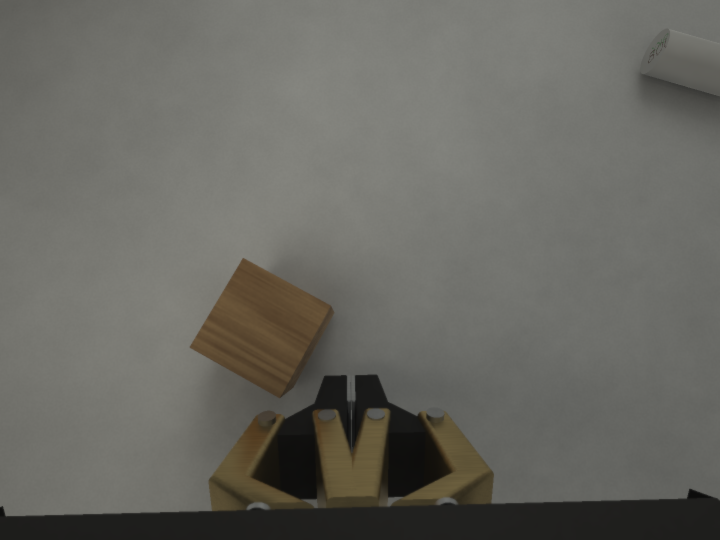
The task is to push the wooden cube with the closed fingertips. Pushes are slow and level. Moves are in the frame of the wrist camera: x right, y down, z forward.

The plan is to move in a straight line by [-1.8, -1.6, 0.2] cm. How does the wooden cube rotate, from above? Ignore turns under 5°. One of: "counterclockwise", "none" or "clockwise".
none
